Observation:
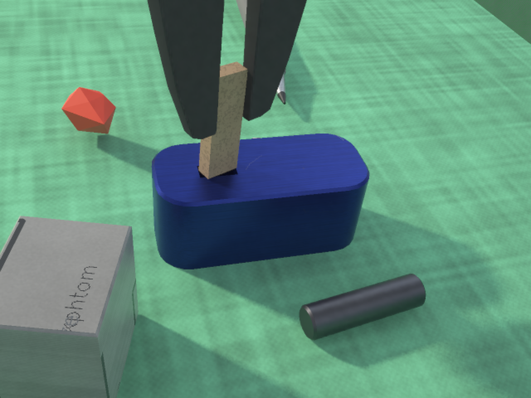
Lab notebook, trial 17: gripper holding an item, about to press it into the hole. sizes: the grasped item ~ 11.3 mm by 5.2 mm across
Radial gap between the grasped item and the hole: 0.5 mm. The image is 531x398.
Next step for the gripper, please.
Roll the item 25° clockwise, as seen from its top. Then push it straight in.
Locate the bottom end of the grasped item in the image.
(217, 169)
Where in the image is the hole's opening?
(217, 170)
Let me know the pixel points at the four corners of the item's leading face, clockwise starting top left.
(198, 170), (227, 159), (236, 167), (208, 179)
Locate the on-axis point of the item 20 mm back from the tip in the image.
(222, 116)
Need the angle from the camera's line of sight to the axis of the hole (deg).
51°
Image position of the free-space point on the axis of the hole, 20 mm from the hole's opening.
(219, 118)
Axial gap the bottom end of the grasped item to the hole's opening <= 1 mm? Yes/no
Yes
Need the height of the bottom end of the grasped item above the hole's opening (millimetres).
0 mm
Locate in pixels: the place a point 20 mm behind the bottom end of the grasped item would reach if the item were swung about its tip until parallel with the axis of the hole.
(220, 116)
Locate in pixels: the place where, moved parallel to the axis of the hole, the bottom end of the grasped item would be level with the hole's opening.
(217, 169)
